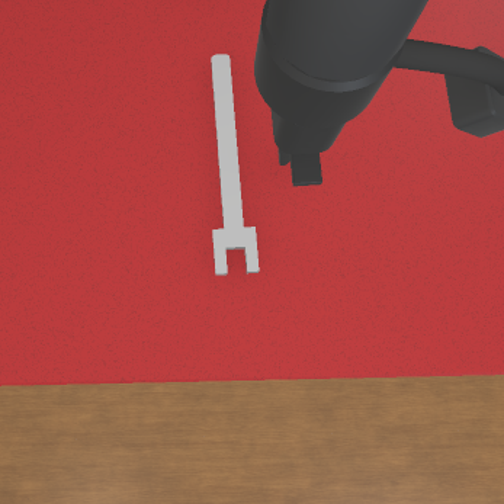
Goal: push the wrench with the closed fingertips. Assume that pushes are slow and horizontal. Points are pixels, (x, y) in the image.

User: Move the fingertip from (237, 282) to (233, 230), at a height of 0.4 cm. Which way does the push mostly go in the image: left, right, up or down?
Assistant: up

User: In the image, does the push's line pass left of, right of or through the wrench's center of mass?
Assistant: Through it

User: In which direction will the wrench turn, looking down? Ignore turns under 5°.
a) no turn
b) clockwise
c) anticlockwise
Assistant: a
